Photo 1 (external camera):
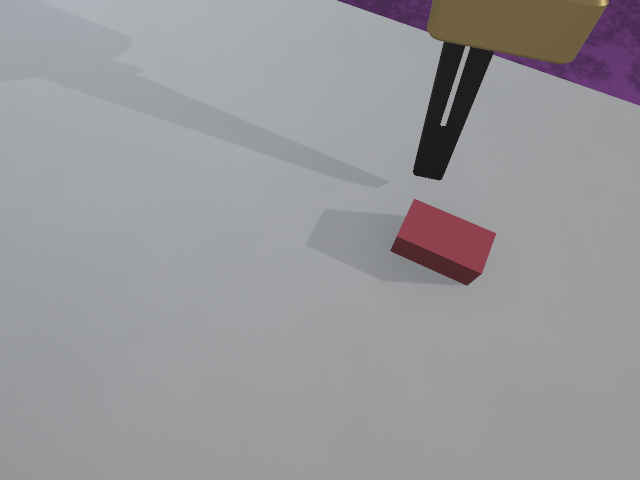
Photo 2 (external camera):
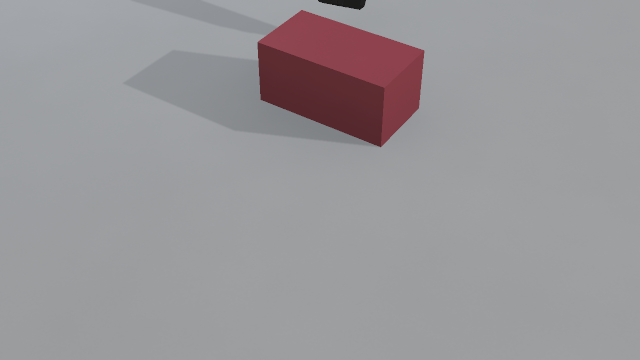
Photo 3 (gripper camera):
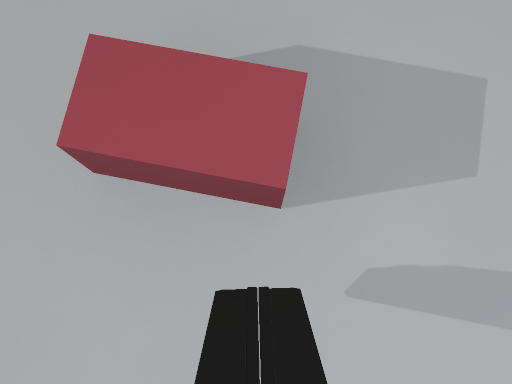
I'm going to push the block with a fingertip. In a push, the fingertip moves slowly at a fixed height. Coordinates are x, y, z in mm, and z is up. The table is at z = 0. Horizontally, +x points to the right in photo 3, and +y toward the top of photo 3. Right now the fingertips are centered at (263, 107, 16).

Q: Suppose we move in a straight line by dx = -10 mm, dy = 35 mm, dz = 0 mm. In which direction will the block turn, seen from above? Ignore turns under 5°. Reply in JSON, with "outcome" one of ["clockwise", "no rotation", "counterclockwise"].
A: {"outcome": "counterclockwise"}

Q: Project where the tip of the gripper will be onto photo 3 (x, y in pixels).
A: (218, 151)

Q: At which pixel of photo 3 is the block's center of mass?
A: (191, 127)

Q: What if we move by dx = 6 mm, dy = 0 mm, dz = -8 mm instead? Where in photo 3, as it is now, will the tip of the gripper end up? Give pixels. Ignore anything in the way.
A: (282, 299)

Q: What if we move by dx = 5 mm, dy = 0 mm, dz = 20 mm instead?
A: (284, 300)
